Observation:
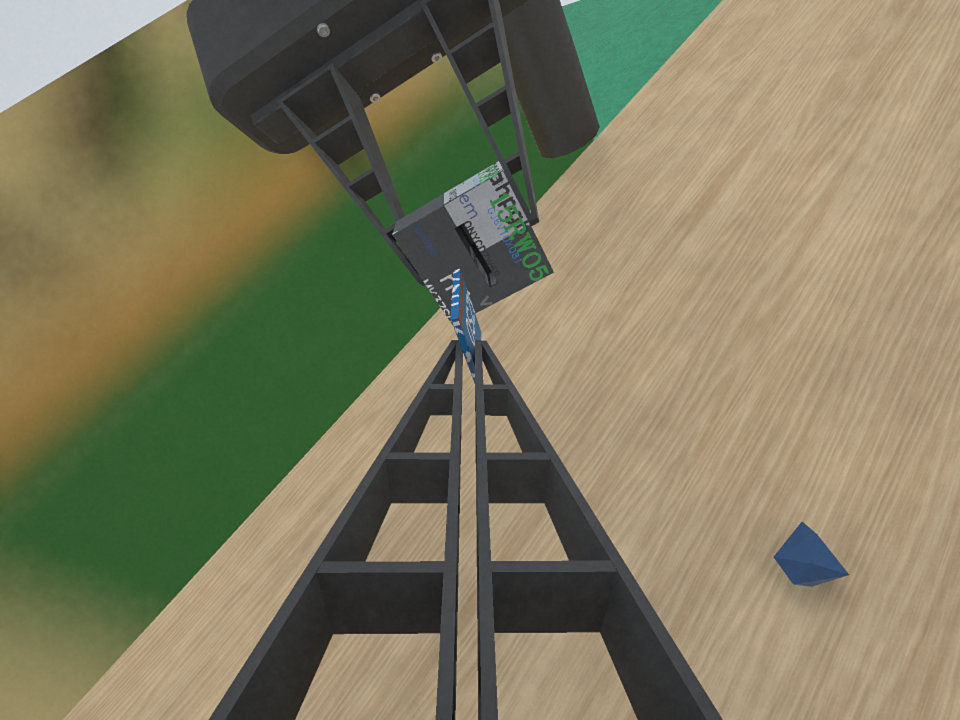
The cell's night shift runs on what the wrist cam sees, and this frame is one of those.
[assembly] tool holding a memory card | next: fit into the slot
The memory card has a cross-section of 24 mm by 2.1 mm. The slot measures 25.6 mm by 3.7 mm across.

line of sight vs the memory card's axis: 27°

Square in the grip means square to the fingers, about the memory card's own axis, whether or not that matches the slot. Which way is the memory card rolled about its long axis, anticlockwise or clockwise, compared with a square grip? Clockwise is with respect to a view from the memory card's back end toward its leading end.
anticlockwise
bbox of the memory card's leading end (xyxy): [453, 268, 481, 333]

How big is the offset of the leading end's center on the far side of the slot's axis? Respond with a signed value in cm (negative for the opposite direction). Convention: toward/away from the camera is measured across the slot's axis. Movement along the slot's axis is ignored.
0.80

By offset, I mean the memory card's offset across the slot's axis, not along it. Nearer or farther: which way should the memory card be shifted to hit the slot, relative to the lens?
Nearer

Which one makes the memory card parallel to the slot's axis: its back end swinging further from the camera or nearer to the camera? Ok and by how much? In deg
2° nearer

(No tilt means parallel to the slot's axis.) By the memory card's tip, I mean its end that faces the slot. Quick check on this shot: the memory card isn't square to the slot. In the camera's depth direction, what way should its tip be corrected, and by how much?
Away from the camera, 2°
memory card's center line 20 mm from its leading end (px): [467, 332]
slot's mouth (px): [477, 256]
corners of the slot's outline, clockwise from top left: [454, 228], [463, 222], [498, 283], [489, 288]
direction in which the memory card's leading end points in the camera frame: [-0.02, -0.55, 0.83]

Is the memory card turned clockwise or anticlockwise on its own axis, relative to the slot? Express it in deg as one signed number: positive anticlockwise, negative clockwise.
-12
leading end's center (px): [468, 302]
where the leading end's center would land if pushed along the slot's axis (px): [466, 279]
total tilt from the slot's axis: 3°
